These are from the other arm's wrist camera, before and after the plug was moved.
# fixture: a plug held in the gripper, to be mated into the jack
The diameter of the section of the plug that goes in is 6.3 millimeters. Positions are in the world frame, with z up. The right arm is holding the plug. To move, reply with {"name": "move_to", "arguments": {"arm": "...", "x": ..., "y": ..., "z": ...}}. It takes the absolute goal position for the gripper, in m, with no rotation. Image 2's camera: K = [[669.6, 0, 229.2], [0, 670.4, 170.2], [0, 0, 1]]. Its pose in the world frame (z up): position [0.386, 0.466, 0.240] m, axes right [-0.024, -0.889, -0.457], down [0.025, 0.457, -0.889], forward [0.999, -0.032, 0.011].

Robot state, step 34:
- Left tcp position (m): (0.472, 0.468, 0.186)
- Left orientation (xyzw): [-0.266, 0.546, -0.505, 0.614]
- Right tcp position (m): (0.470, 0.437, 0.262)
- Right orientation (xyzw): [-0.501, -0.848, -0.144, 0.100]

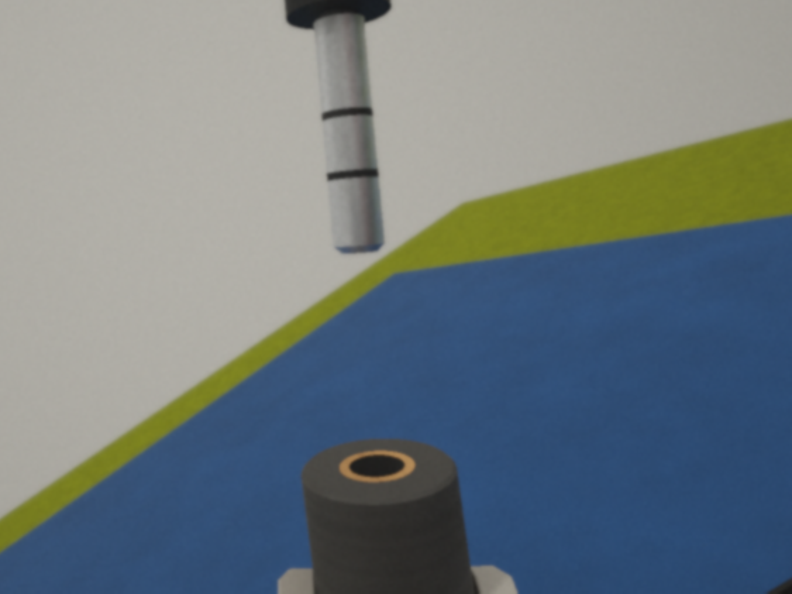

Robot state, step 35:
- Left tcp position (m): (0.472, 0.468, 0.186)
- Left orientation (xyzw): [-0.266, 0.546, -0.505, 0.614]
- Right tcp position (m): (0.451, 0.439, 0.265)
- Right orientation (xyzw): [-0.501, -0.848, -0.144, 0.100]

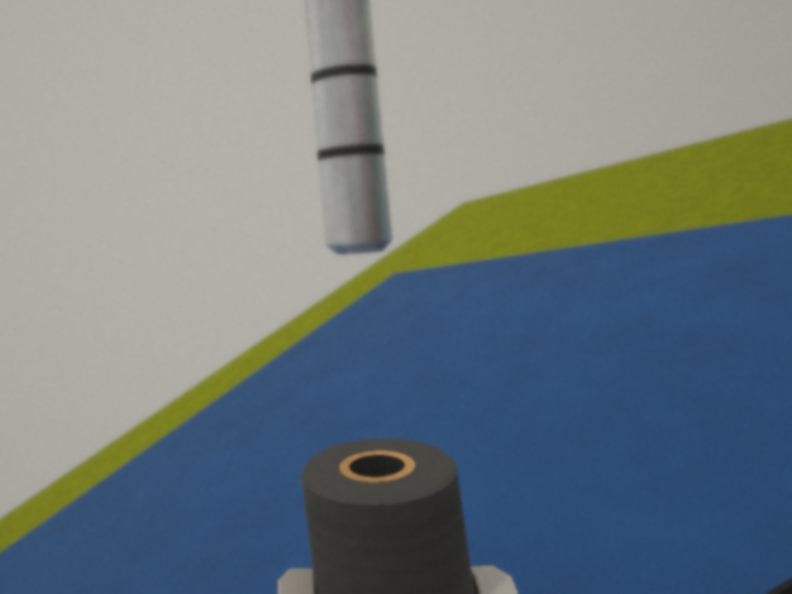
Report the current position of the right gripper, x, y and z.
(0.451, 0.439, 0.265)
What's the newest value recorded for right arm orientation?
[-0.501, -0.848, -0.144, 0.100]
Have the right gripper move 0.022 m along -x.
{"name": "move_to", "arguments": {"arm": "right", "x": 0.429, "y": 0.439, "z": 0.265}}
